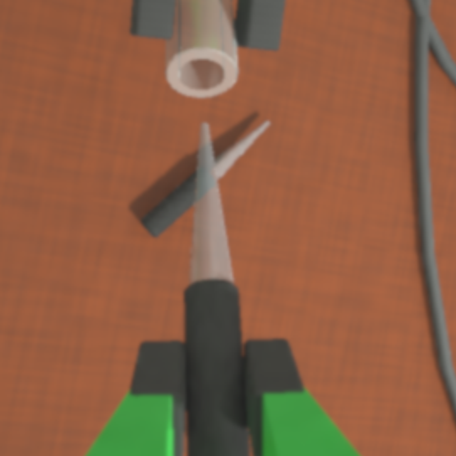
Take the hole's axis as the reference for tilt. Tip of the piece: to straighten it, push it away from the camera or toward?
Away
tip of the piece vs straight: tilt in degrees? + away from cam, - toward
-3°
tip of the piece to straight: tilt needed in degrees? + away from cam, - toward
+3°
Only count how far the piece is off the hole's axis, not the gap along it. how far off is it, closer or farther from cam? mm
farther, 6.4 mm
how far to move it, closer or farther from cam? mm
closer, 6.4 mm
